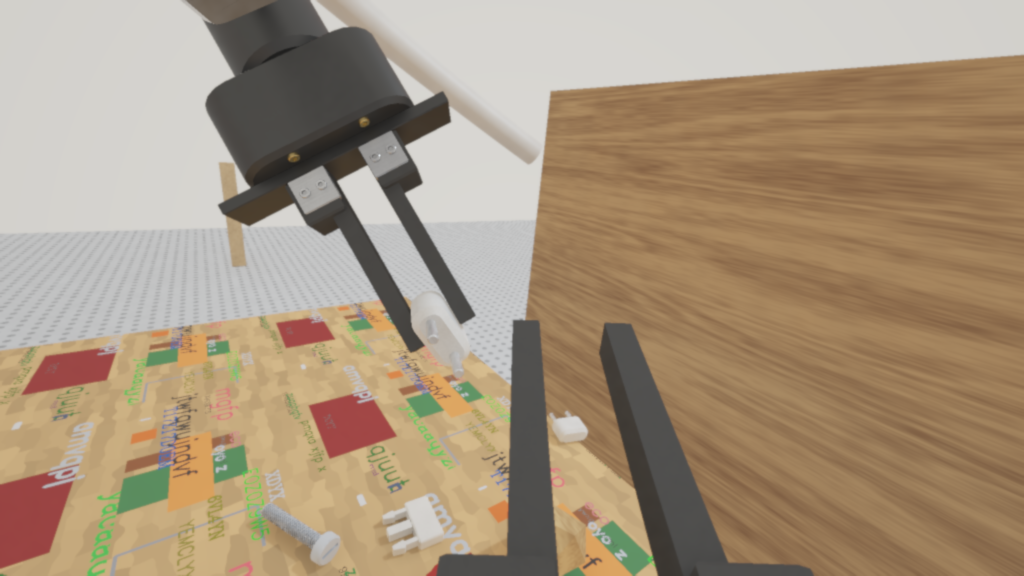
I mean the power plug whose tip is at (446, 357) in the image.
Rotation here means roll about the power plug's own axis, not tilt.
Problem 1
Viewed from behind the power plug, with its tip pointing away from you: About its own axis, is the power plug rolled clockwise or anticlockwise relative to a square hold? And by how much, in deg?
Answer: 4 degrees clockwise
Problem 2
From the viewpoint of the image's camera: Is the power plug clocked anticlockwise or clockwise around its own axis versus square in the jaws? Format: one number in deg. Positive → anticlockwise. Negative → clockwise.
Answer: 4
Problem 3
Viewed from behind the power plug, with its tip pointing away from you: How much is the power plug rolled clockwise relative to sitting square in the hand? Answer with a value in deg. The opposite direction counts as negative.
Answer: 4
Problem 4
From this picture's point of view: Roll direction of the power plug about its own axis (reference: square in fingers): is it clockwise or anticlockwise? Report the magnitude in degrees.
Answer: 4 degrees anticlockwise
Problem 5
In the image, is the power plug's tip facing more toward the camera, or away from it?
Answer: toward
